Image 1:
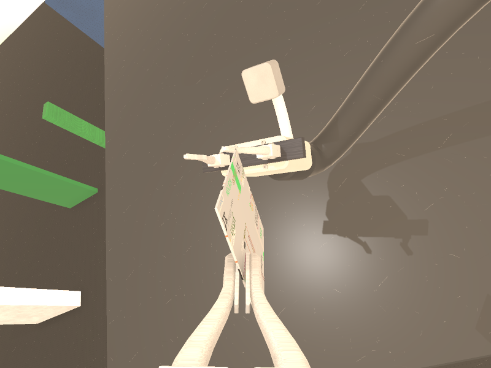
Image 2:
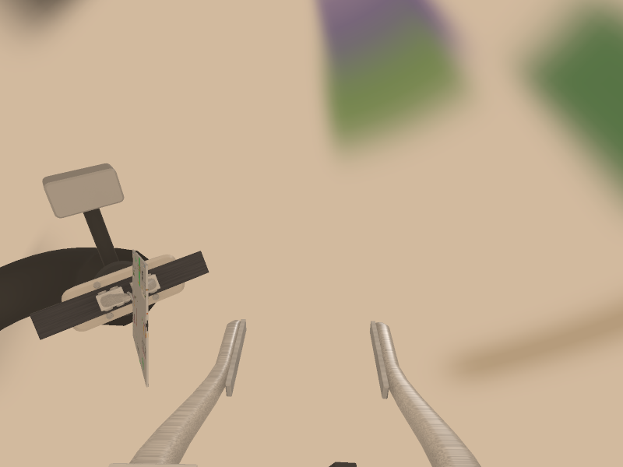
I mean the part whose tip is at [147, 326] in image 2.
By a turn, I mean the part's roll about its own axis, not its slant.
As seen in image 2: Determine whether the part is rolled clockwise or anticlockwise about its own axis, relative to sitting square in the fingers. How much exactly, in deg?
Clockwise, 19°
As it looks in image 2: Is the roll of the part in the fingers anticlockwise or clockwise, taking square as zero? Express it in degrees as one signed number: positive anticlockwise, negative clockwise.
-19
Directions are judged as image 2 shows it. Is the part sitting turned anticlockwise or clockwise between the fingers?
Clockwise
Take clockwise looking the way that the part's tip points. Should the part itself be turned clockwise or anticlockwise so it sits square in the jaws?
Clockwise
